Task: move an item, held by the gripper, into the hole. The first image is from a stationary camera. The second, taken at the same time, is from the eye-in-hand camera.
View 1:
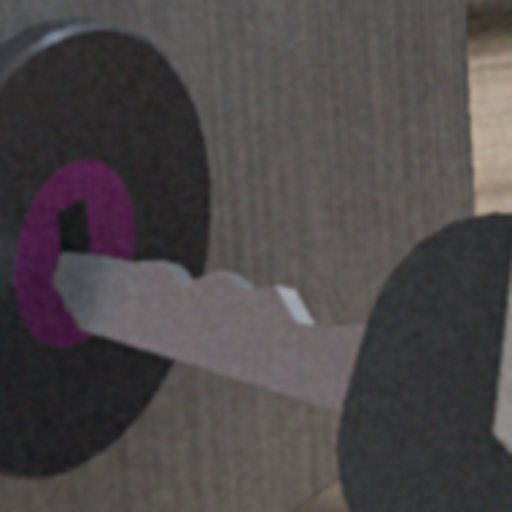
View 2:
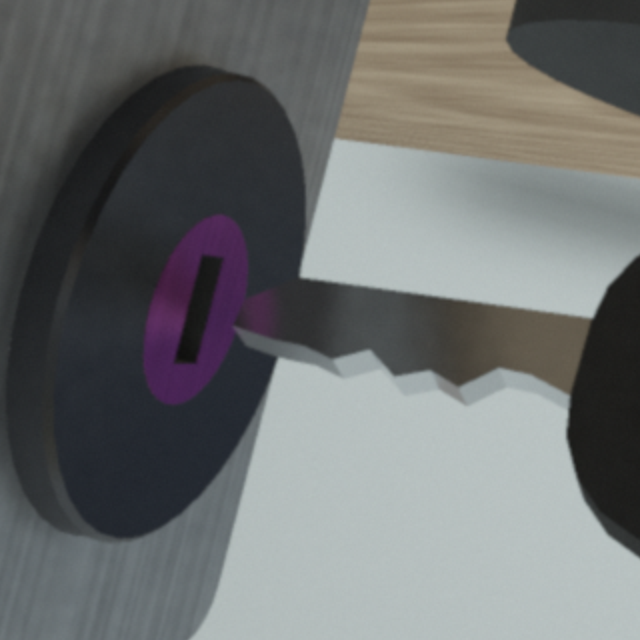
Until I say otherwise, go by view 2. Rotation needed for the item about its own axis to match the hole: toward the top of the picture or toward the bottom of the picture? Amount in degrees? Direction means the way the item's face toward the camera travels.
Down, 29°
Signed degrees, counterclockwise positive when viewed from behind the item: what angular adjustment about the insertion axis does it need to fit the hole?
+29
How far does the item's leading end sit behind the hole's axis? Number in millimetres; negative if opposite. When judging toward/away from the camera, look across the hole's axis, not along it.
3.1
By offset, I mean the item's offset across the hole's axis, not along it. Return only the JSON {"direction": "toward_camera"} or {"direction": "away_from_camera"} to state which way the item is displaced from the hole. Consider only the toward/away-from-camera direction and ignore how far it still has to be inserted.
{"direction": "away_from_camera"}
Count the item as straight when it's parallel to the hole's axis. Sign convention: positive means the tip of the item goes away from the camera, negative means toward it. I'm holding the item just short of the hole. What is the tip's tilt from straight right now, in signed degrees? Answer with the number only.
3
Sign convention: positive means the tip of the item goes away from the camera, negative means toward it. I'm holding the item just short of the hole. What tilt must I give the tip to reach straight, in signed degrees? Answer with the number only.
-3
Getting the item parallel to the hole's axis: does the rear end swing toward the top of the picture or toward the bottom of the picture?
Down
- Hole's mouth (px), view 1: (75, 253)
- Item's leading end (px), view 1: (68, 270)
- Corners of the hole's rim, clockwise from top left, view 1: (55, 211), (85, 195), (94, 295), (64, 312)
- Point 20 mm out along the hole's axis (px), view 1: (318, 308)
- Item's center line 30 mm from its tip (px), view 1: (454, 392)
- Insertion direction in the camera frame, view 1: [-0.85, -0.19, 0.50]
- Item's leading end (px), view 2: (245, 323)
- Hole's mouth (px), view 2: (198, 309)
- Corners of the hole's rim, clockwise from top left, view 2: (201, 253), (223, 257), (195, 363), (172, 363)
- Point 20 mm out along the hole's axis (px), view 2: (492, 383)
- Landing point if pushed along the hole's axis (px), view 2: (218, 316)
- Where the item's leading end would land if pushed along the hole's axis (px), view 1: (45, 264)
